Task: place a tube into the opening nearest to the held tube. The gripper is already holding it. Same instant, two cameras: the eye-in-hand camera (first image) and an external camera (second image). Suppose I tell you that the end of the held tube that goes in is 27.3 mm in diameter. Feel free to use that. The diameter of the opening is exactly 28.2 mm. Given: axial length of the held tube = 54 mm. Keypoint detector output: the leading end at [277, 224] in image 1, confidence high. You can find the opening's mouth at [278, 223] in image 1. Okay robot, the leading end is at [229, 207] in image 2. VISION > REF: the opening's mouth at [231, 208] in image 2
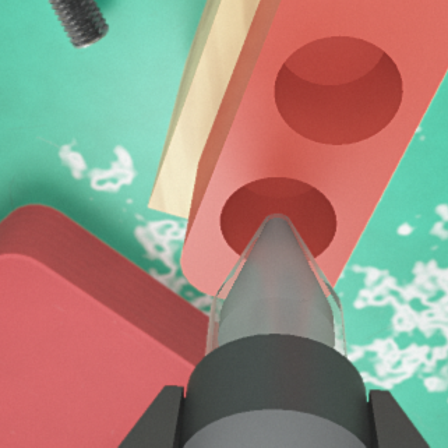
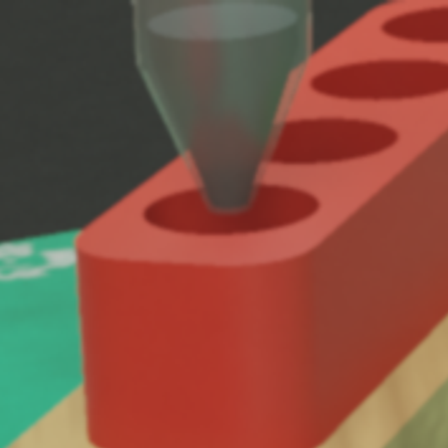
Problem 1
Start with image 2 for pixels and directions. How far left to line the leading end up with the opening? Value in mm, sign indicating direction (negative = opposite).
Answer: -0.2
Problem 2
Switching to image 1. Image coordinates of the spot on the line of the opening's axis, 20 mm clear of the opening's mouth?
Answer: [277, 295]
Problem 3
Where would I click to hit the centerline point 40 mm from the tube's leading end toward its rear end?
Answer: [276, 389]
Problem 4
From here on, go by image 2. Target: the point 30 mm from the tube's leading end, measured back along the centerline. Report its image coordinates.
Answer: [222, 21]
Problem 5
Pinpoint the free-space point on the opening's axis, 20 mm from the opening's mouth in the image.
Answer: [225, 85]
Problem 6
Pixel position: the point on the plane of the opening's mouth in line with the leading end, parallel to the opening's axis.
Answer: [229, 209]
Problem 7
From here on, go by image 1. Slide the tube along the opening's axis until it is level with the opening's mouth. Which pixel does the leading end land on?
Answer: [277, 223]
